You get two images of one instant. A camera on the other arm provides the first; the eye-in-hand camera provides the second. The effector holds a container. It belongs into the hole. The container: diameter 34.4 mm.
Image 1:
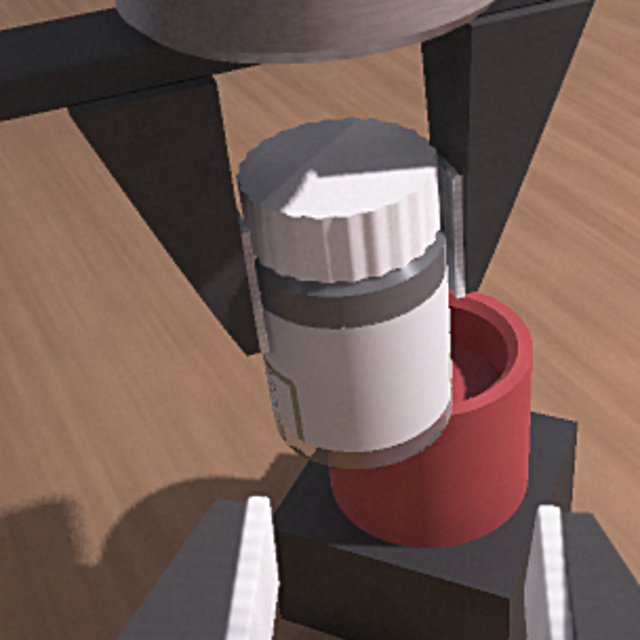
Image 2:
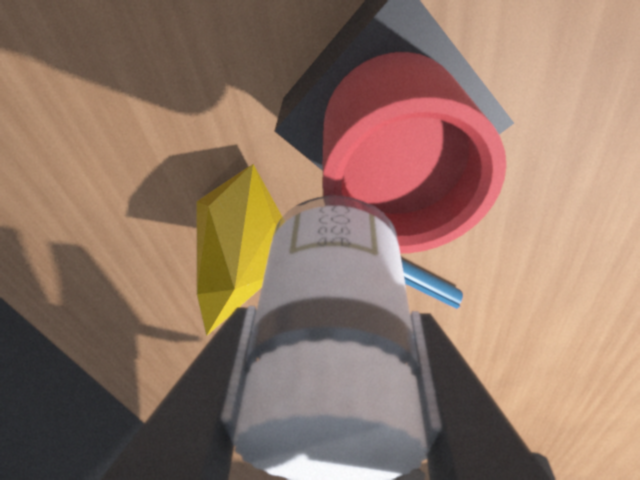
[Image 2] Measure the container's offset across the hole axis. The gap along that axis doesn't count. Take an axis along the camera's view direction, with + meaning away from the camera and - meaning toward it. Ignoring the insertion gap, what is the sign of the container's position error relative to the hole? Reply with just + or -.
+
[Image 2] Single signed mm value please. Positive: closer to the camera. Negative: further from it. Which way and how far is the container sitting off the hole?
-13
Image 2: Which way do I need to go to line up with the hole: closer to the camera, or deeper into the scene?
Closer to the camera.
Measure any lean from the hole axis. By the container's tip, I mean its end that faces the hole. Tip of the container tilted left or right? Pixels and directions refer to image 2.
Right
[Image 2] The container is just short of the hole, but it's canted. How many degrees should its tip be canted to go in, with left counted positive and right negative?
+1.6°
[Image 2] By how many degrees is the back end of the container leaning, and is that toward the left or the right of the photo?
1.6°, toward the left.
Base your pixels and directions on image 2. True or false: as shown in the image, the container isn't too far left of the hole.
False
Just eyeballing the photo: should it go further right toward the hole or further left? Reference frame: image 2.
It should go further right.
